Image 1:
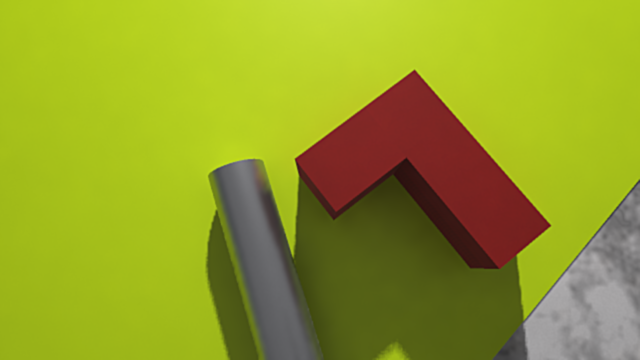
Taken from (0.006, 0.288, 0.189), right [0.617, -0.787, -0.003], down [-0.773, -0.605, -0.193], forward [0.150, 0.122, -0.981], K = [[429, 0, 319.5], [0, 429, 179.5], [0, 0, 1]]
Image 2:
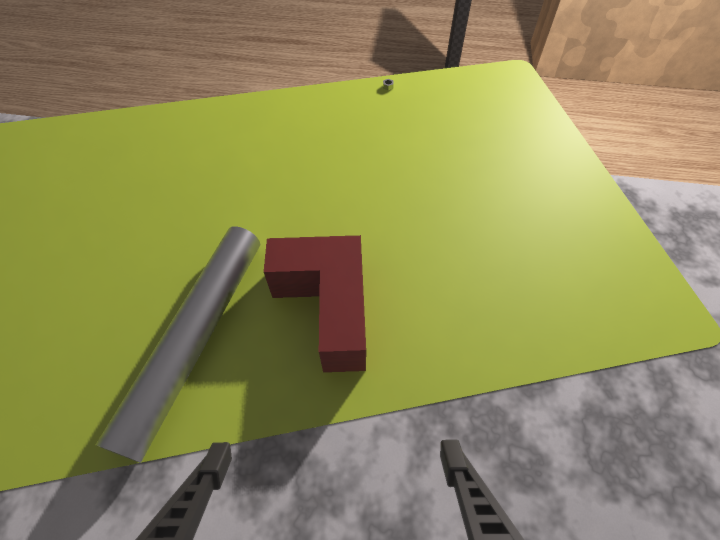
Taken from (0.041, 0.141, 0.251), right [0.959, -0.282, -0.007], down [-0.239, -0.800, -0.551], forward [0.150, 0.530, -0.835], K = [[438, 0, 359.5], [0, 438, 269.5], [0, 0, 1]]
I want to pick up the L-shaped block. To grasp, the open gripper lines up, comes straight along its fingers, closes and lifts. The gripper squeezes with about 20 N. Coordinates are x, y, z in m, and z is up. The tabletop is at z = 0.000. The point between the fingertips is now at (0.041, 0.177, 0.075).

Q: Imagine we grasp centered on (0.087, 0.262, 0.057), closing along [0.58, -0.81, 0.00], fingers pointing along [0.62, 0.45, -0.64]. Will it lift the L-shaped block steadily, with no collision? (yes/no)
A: no
